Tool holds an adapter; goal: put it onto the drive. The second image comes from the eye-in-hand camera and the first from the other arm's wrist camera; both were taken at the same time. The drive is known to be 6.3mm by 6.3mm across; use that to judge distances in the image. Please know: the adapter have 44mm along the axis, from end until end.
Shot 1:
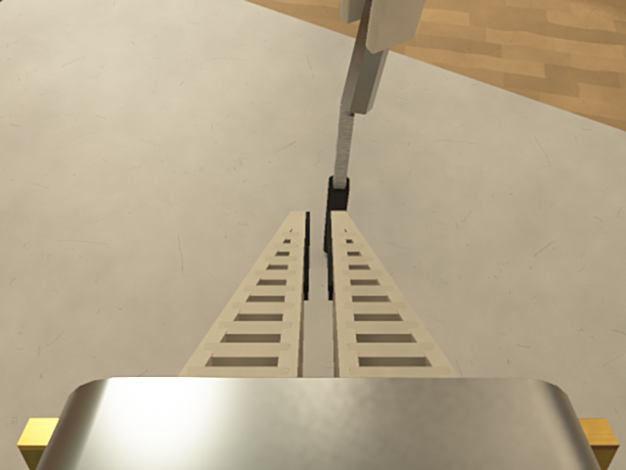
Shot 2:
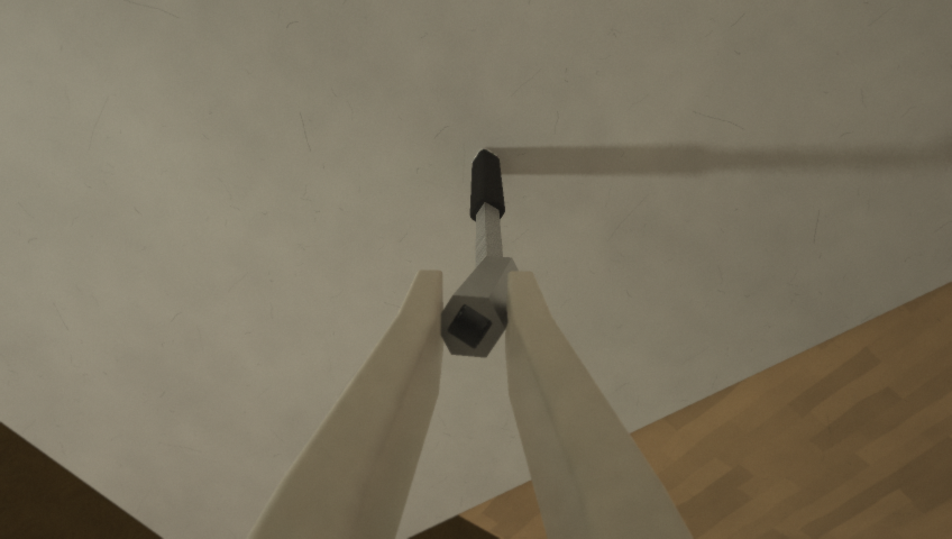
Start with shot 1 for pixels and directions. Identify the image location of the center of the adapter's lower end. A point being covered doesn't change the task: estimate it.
[356, 106]
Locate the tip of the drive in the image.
[347, 110]
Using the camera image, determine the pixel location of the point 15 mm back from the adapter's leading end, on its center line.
[364, 74]
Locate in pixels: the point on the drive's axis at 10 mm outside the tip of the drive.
[349, 93]
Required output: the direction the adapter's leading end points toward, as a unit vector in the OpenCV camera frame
[-0.19, 0.72, 0.66]
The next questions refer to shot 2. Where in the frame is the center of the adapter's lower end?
[498, 278]
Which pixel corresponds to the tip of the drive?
[490, 282]
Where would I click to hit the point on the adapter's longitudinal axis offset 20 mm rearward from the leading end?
[487, 296]
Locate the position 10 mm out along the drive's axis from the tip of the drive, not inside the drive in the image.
[490, 300]
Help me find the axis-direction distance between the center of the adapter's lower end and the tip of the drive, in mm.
3
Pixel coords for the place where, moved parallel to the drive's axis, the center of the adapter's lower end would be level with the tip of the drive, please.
[497, 273]
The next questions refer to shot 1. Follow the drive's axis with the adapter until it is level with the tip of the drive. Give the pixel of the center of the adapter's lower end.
[355, 111]
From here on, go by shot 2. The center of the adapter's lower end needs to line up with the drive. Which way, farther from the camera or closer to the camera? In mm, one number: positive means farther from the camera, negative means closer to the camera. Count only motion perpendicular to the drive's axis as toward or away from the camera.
+3
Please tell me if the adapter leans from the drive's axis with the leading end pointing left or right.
Right
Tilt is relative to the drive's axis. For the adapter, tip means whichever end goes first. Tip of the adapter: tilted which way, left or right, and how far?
8° to the right
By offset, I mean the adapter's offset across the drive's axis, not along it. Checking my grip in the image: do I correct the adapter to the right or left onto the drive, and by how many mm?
Left, 2 mm
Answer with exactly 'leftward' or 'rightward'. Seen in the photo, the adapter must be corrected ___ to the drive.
leftward
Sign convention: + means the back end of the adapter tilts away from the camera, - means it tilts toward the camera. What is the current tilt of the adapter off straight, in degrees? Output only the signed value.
-16
